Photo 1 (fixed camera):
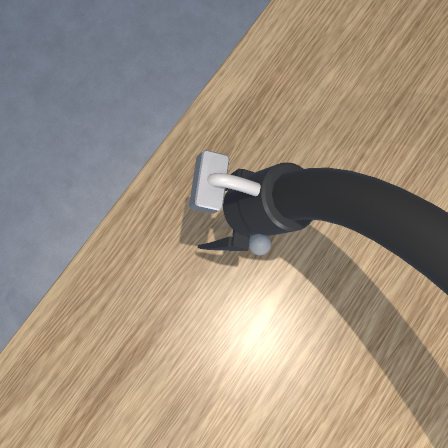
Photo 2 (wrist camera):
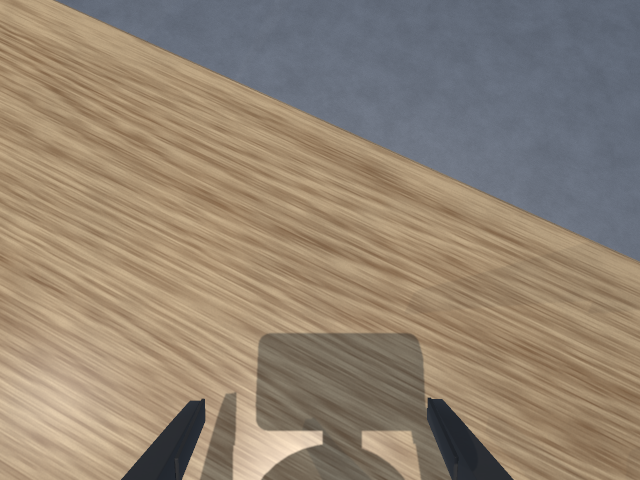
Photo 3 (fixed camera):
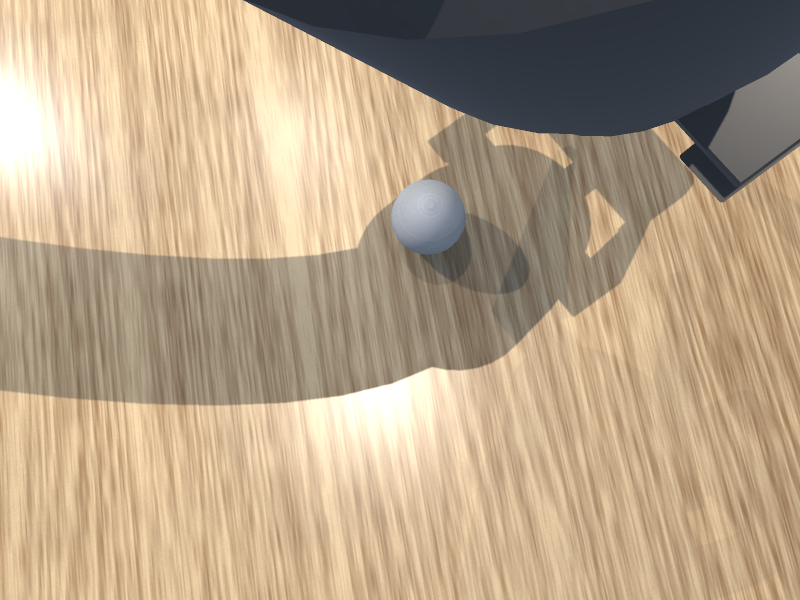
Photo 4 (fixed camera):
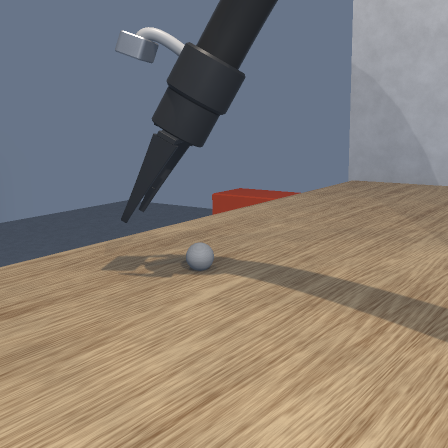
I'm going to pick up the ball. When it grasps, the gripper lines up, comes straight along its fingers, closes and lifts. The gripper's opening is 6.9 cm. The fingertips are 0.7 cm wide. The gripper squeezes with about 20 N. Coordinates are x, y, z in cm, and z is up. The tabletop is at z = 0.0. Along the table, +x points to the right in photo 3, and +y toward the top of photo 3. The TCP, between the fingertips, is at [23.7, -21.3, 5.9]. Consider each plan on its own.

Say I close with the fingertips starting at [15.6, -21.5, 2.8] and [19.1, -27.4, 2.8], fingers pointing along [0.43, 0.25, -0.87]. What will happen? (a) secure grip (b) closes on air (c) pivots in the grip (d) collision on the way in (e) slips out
e

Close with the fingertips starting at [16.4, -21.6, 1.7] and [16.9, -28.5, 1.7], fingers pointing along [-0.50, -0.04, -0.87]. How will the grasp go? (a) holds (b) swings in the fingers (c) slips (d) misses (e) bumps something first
a
